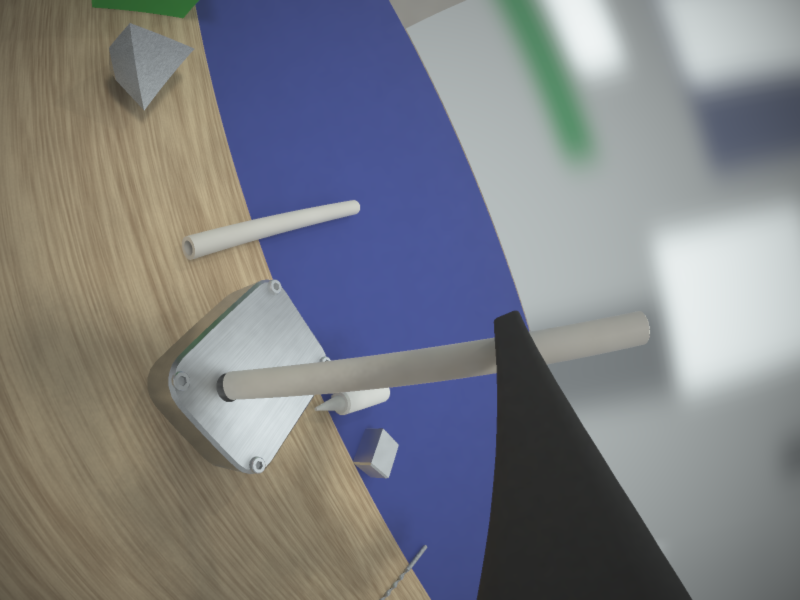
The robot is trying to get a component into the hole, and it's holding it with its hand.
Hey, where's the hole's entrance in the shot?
(228, 387)
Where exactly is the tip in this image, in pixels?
(232, 385)
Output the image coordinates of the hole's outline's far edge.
(240, 386)
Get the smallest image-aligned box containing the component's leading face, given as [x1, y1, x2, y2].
[223, 371, 240, 399]
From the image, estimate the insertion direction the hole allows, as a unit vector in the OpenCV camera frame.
[-0.85, 0.21, 0.49]
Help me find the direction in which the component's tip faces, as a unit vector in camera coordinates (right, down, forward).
[-0.97, 0.16, 0.19]
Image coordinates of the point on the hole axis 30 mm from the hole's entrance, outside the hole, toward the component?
(288, 382)
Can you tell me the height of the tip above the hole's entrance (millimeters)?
1.6
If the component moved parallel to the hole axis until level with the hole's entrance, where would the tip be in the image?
(229, 385)
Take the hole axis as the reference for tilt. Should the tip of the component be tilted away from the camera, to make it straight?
Yes
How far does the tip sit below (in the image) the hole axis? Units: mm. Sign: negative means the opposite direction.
-0.6
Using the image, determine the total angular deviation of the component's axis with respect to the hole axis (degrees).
18.8
